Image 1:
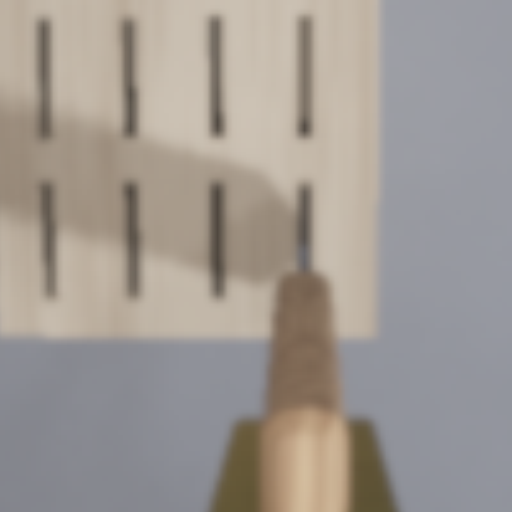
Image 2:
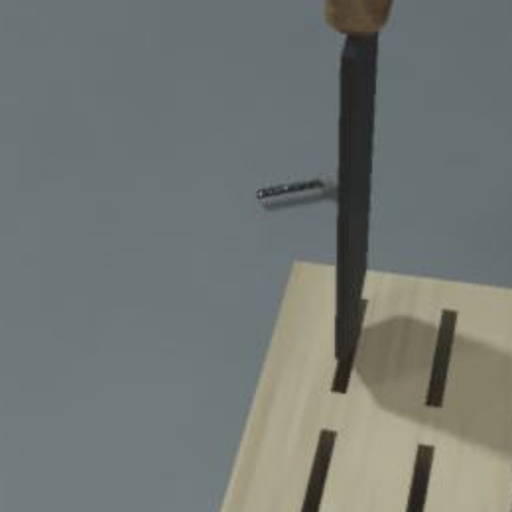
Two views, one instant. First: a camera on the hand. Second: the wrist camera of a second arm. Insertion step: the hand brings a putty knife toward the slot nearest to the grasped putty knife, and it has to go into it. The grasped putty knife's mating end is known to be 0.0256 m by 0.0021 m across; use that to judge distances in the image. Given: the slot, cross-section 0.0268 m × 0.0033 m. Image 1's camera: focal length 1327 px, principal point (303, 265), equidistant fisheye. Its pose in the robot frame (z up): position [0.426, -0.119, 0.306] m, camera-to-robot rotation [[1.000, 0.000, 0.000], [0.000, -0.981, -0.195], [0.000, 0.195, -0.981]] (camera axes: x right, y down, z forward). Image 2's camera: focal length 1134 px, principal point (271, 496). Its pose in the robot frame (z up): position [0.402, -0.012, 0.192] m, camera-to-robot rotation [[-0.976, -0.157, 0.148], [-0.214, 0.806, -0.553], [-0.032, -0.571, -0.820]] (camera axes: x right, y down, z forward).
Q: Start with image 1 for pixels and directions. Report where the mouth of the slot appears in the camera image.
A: (303, 241)
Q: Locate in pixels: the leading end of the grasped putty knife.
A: (303, 242)
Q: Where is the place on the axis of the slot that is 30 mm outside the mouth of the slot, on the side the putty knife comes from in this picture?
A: (303, 268)
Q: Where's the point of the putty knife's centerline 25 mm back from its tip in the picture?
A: (303, 264)
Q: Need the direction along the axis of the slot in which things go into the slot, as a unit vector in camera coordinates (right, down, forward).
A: [0.00, -0.19, 0.98]
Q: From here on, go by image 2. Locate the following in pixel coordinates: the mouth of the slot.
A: (350, 344)
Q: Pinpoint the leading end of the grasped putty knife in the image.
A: (350, 339)
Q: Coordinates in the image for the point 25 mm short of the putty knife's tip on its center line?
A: (353, 248)
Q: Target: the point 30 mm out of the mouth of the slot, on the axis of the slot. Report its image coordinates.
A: (353, 233)
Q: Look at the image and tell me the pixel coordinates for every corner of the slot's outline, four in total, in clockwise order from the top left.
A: (353, 297), (368, 299), (346, 394), (330, 391)
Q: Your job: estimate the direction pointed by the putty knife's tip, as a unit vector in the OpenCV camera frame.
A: [0.03, 0.57, 0.82]
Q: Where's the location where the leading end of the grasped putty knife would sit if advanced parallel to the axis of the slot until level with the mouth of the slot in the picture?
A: (350, 344)
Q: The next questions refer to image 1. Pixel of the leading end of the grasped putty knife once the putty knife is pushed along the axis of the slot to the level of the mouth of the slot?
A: (303, 241)
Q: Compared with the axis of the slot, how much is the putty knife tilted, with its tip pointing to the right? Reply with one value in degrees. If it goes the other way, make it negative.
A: 0.0
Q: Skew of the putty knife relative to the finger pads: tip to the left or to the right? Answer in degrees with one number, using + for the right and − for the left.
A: 0.0
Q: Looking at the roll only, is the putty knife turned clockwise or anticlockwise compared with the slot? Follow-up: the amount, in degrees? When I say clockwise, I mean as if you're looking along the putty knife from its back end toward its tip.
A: 0.0 degrees
